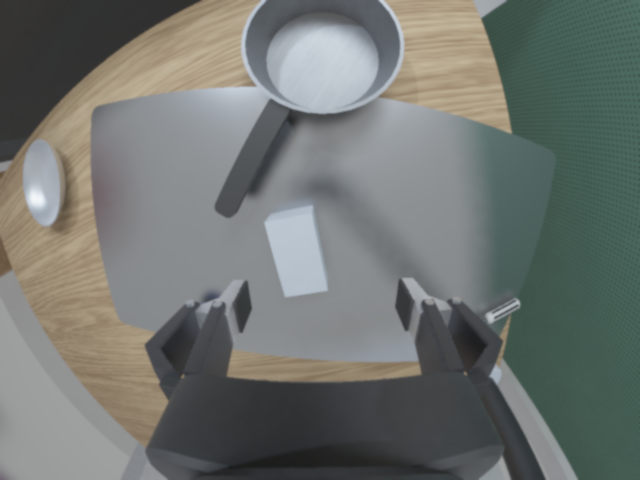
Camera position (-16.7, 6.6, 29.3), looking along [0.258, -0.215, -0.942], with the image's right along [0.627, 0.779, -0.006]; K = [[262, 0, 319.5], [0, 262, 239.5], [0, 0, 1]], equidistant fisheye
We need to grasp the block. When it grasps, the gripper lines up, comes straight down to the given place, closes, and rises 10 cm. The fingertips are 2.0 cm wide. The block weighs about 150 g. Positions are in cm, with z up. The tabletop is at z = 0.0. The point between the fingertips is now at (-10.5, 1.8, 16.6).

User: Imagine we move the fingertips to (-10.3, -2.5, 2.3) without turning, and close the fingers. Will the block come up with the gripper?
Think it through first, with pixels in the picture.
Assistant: Open fingertips: (256, 249) and (331, 249)
Their height above the table: 2.3 cm
Way in: clear.
The fingers overlap it by 1.5 cm from their tips.
Width at the pads: 5.3 cm
Once gripped, the pads press on it about 10° from head-on.
Weight: about 150 g
Center of mass: (298, 251), 0.4 cm horizontally from the middle of where it's gripped
The pads can hold that.
Answer: Yes
